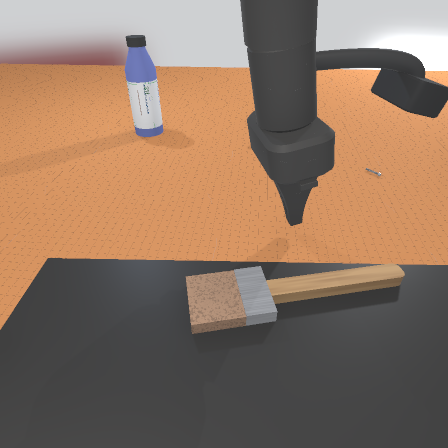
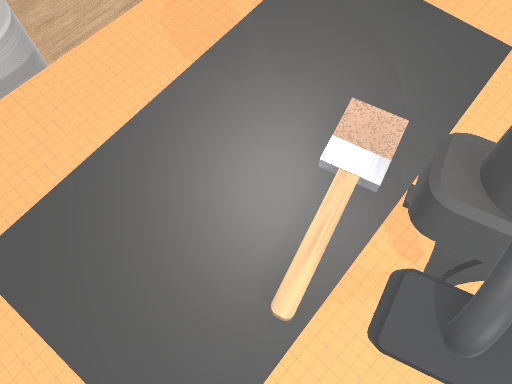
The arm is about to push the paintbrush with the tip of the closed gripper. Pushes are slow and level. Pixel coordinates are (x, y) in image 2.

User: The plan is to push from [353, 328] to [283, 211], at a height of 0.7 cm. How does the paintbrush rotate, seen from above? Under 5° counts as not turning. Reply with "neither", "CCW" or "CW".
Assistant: CW
